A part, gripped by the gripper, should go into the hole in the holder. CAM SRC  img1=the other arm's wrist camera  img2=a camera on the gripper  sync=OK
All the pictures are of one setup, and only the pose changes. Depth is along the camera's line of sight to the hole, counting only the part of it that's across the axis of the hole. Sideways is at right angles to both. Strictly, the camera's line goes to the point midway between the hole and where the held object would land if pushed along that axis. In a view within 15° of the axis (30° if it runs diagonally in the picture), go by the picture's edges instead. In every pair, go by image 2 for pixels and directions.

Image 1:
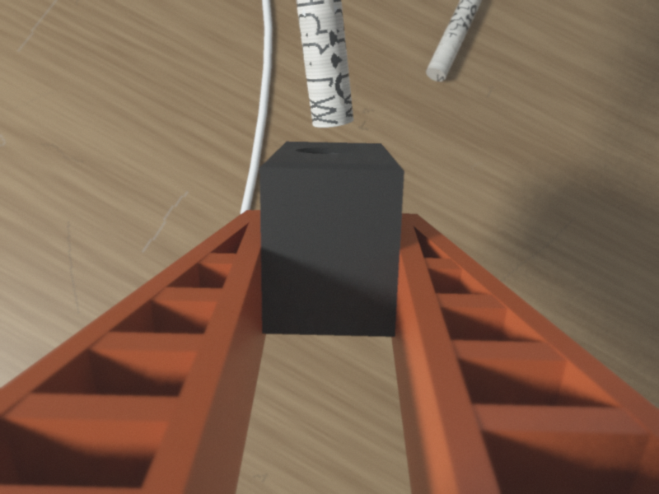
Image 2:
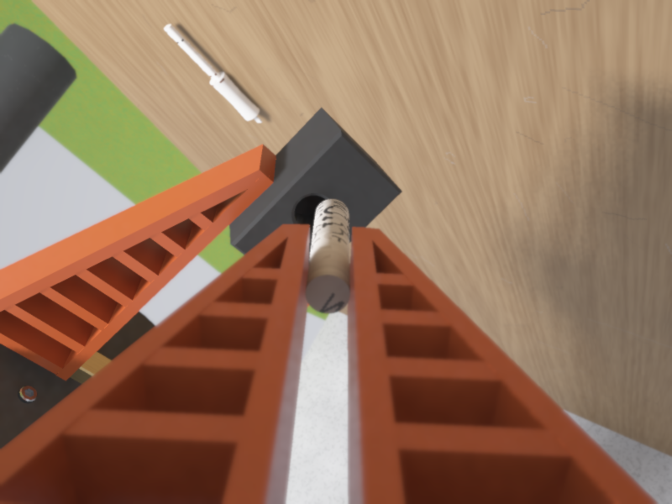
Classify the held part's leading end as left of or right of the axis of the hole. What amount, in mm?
right, 3.8 mm
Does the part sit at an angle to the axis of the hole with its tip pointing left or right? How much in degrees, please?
right, 11 degrees
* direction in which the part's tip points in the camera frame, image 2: [0.01, -0.43, 0.90]
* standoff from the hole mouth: 4.8 mm

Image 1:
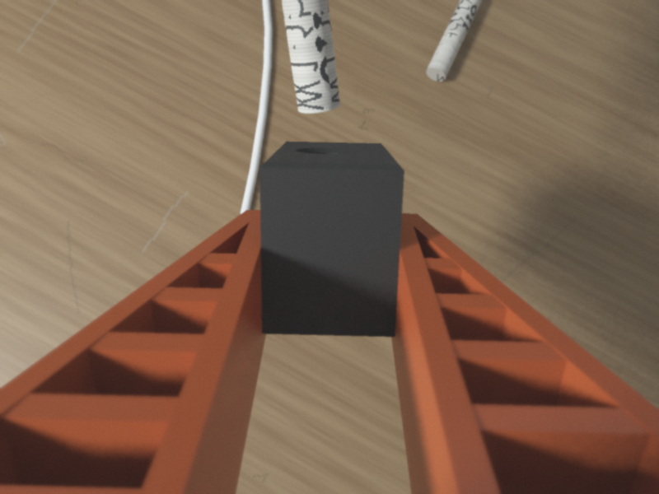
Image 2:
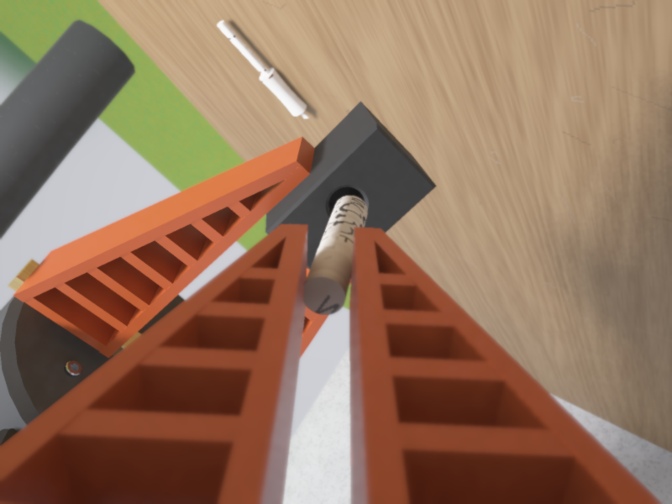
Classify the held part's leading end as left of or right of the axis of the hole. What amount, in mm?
right, 0.4 mm
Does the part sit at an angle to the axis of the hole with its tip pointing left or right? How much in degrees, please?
right, 14 degrees
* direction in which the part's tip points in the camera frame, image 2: [0.15, -0.46, 0.88]
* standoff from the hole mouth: 7.4 mm

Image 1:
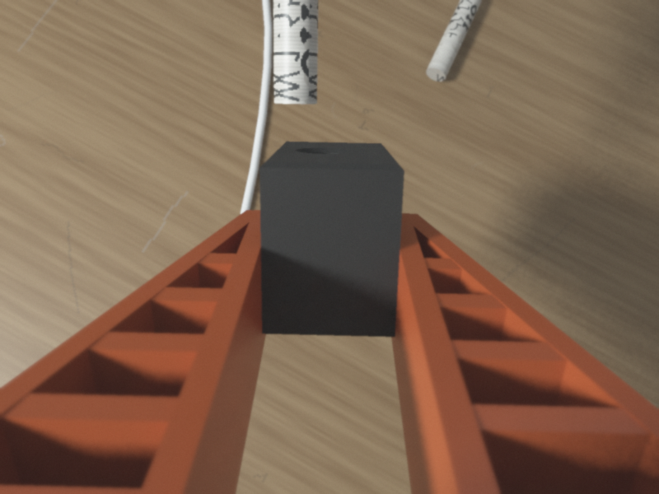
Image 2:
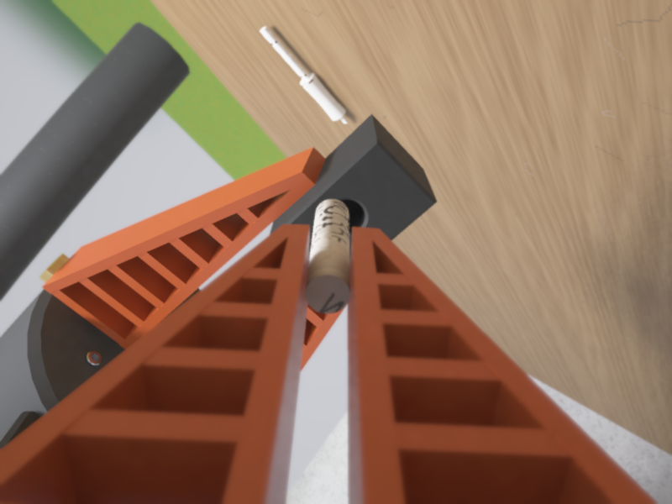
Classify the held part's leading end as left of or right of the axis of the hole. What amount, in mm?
left, 3.4 mm
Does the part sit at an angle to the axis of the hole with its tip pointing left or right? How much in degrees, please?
0 degrees
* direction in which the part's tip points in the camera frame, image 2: [0.01, -0.43, 0.90]
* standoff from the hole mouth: 8.1 mm
